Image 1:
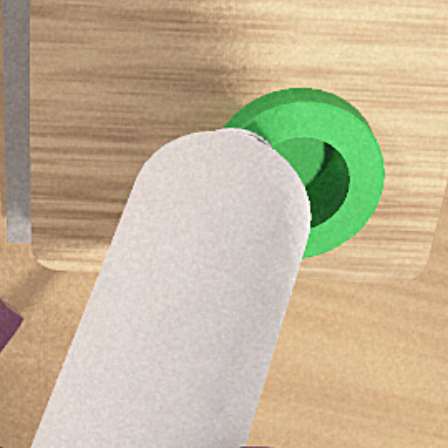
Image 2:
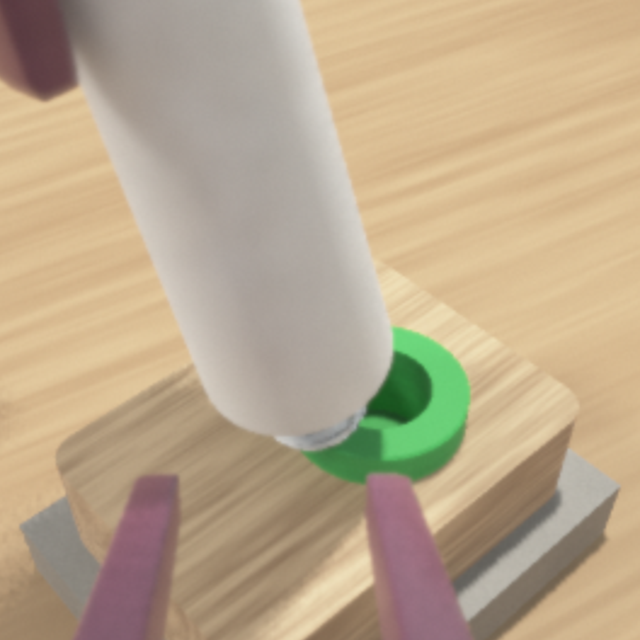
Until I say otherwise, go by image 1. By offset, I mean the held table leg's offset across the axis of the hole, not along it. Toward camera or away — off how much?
6.2 mm toward the camera.

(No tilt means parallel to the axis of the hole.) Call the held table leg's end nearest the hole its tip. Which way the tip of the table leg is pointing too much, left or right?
It points too much to the right.

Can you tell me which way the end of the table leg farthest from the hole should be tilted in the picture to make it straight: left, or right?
Right

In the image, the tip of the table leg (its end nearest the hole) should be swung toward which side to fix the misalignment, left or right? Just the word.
left

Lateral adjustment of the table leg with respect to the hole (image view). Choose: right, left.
Right
